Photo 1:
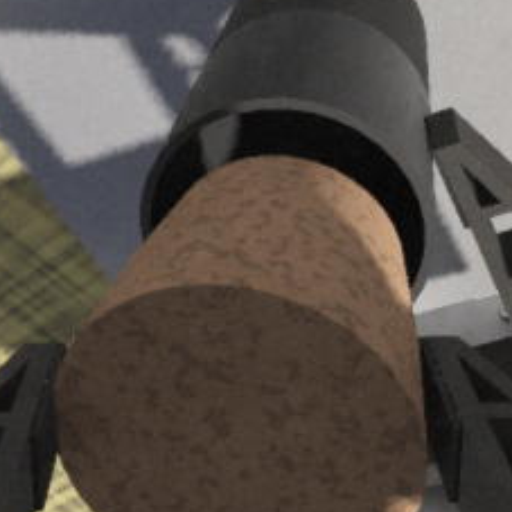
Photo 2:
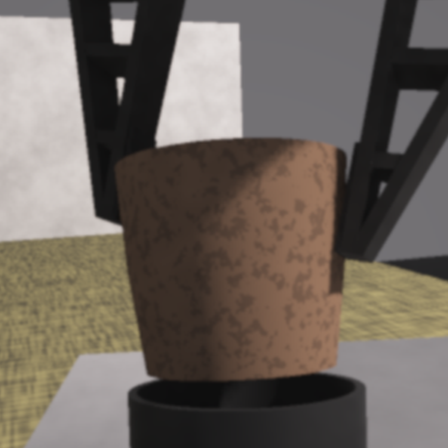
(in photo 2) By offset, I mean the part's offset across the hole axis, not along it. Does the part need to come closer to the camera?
No.
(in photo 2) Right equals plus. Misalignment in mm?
-0.7 mm
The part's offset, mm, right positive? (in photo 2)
-0.7 mm
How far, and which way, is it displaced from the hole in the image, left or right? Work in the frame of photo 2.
0.7 mm left
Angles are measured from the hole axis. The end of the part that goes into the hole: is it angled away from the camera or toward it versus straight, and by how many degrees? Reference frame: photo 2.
Toward the camera, 2°
